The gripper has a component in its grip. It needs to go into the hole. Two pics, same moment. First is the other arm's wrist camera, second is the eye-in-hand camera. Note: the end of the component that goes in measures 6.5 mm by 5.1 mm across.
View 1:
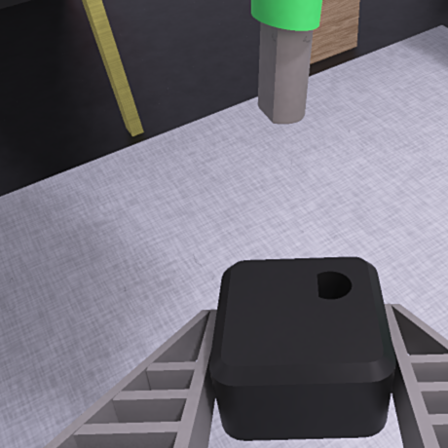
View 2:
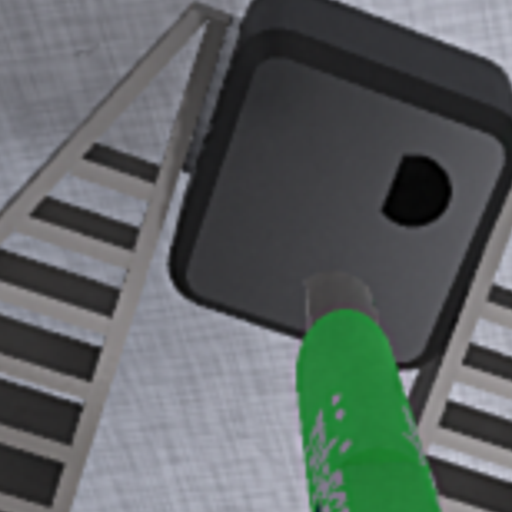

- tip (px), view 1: (278, 114)
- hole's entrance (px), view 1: (330, 284)
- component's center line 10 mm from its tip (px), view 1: (284, 26)
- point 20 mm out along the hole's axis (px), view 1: (332, 175)
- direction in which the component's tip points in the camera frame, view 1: [-0.08, 0.76, 0.65]
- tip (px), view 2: (331, 309)
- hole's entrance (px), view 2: (413, 191)
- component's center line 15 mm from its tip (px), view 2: (351, 406)
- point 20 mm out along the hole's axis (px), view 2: (417, 284)
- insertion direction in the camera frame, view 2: [-0.03, -0.54, 0.84]
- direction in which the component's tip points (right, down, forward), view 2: [-0.15, -0.54, 0.83]
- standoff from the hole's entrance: 29 mm
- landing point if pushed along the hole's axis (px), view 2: (338, 168)
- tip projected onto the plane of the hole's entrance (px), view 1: (288, 288)
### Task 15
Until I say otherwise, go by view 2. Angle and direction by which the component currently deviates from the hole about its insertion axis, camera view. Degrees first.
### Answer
22.0° counterclockwise
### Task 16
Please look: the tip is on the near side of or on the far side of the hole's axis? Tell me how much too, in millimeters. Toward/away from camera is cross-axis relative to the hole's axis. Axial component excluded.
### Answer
2 mm to the near side
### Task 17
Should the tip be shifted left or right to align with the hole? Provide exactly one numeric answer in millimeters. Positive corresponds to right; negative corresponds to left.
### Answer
7
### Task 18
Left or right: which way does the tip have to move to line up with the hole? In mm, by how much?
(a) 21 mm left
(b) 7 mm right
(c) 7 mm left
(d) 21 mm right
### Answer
b
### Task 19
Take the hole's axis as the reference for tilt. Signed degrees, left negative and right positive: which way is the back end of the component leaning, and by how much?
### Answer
+6.7°
